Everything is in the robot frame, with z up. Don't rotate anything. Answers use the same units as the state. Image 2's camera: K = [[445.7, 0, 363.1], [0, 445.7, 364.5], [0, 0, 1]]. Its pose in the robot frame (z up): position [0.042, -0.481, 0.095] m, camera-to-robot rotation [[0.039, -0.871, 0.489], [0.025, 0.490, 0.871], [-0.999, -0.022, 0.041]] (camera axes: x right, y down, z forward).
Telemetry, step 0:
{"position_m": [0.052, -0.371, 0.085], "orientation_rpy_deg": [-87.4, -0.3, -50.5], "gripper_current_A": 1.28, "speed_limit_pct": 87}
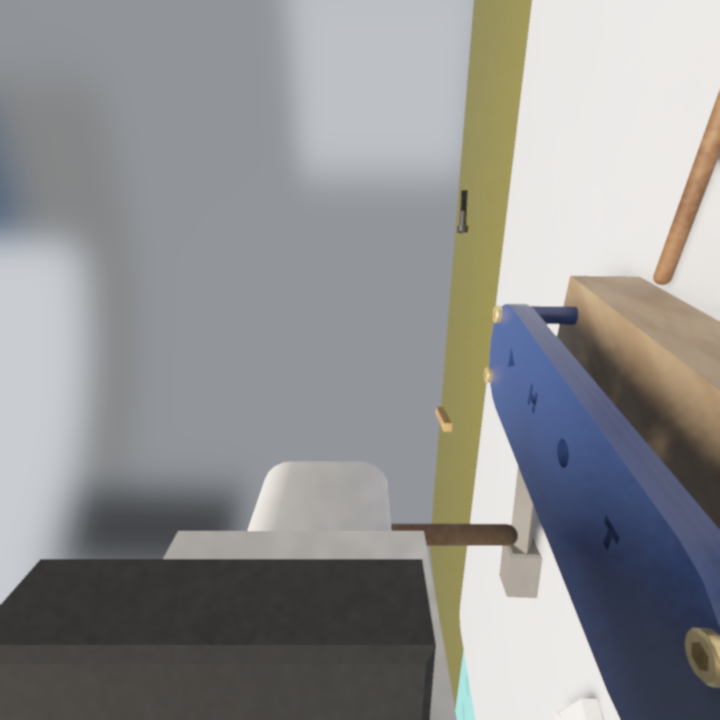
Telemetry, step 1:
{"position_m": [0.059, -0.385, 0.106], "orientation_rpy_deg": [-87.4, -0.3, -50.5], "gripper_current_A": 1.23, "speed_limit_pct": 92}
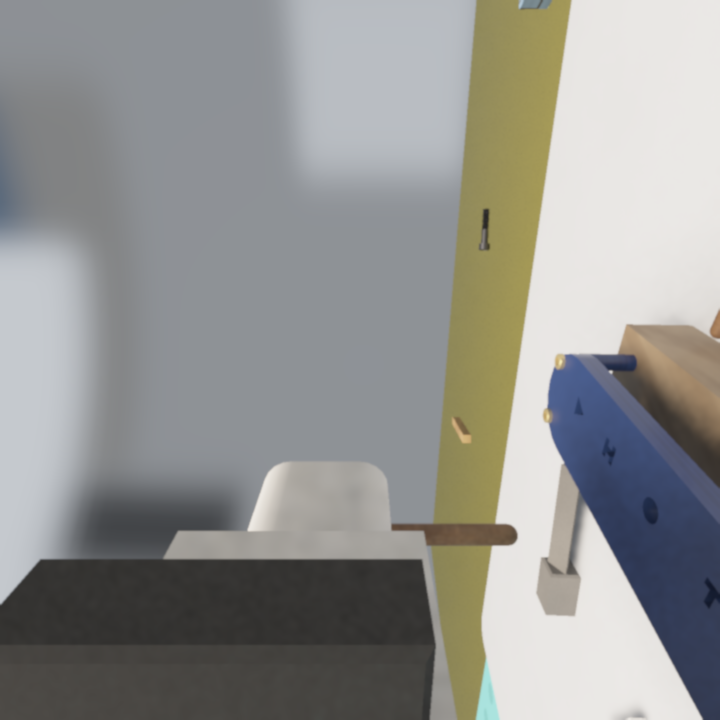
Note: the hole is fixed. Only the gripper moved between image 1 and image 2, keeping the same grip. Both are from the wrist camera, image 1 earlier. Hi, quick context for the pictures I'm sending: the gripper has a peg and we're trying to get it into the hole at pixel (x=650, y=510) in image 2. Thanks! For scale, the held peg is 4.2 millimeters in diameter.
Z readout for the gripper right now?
0.106
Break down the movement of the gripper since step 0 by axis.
[0.007, -0.014, 0.021]
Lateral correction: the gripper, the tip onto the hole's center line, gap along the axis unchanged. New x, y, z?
[0.064, -0.390, 0.106]
